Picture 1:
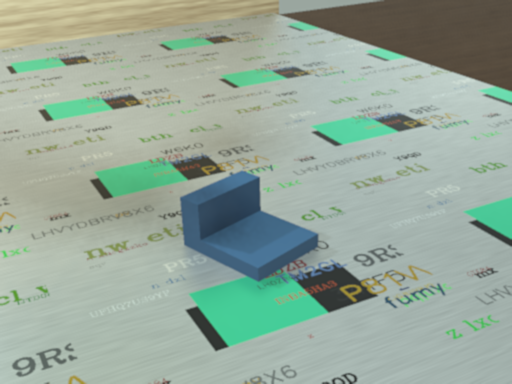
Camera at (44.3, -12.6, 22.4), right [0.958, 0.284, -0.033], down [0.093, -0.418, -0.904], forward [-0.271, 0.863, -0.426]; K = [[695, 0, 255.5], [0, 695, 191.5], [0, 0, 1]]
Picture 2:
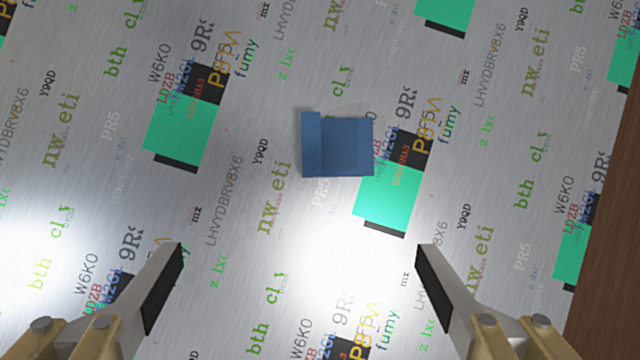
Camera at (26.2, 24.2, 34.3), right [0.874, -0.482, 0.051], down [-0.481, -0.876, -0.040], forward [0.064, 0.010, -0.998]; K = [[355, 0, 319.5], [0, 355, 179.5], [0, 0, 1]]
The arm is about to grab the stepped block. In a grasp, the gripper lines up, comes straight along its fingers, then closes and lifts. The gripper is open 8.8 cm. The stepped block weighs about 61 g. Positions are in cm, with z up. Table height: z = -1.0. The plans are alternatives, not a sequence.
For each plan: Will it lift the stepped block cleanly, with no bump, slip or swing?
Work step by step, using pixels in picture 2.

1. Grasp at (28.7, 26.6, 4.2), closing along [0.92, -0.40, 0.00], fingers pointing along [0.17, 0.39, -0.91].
Open fingertips: (261, 159) and (364, 150)
Their height above the table: 5.2 cm
Way in: clear.
Between the pads: nothing. They close 1.5 cm short of it.
Answer: No

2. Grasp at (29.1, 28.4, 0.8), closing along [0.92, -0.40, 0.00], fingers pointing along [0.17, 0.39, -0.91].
Open fingertips: (259, 144) and (352, 136)
Their height above the table: 1.8 cm
Way in: clear.
The fingers overlap it by 2.3 cm from their tips.
Width at the pads: 1.8 cm
Once gripped, the pads press on it head-on.
Weight: about 61 g
Center of mass: (327, 146)
The pads can hold that.
Answer: Yes

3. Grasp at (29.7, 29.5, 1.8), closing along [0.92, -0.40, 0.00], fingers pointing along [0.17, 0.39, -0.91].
Open fingertips: (259, 128) and (354, 121)
Their height above the table: 2.8 cm
Way in: clear.
The fingers overlap it by 1.2 cm from their tips.
Width at the pads: 1.7 cm
Once gripped, the pads press on it head-on.
Weight: about 61 g
Center of mass: (327, 146)
The pads can hold that.
Answer: Yes
